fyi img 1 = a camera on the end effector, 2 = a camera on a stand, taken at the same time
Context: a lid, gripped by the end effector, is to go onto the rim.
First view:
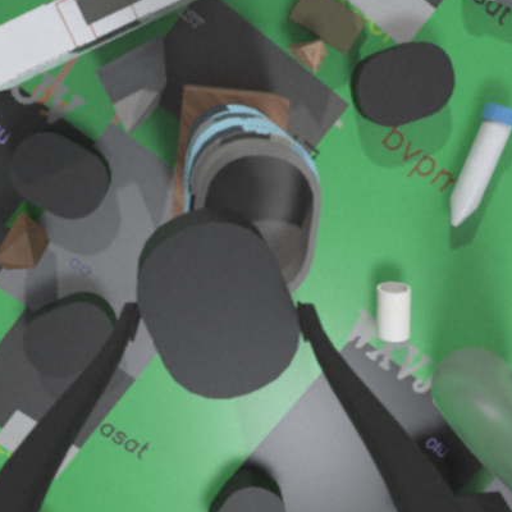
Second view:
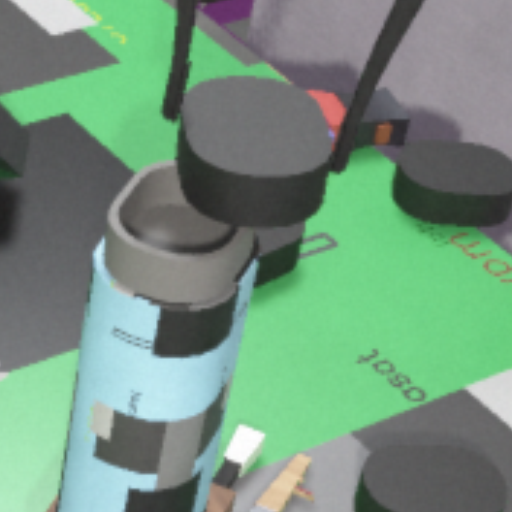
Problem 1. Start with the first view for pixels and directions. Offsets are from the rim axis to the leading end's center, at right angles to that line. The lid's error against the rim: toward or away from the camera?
Away

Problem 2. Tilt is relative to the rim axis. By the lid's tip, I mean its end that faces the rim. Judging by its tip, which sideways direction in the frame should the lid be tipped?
Right

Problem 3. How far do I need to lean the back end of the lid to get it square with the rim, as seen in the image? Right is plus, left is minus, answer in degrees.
-3°

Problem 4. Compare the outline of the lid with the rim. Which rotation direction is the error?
Counterclockwise

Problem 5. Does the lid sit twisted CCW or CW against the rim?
It sits twisted 28° CCW.

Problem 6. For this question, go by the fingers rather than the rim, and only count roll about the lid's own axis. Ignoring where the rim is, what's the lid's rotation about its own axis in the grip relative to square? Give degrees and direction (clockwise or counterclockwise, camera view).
22° counterclockwise

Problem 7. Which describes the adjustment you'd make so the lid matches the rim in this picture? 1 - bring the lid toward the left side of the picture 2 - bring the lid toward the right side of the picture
2
